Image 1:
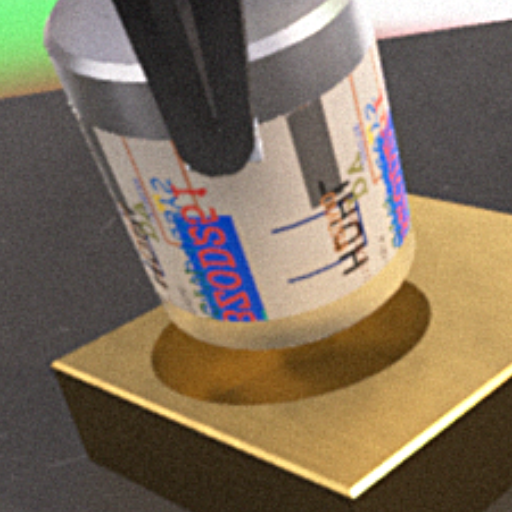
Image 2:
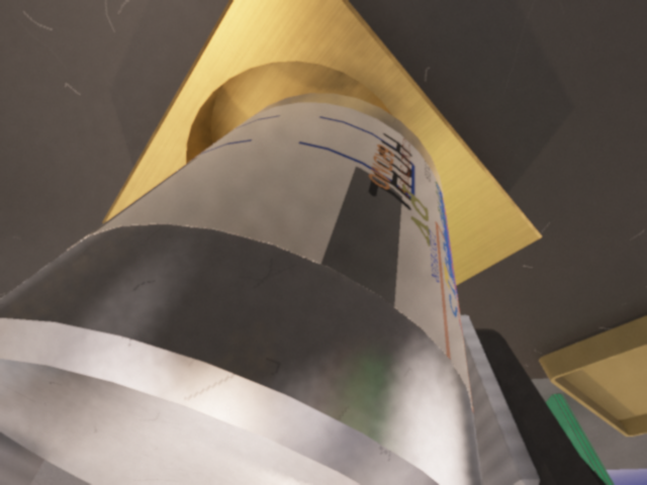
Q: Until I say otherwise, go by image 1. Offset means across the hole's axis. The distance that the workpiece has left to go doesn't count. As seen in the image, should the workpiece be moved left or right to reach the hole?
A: Left
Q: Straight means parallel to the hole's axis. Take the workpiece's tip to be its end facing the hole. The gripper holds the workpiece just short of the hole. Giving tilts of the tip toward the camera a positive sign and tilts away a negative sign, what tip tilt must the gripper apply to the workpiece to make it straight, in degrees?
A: +13°
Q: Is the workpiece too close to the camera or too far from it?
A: Too far
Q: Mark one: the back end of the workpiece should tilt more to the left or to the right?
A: right
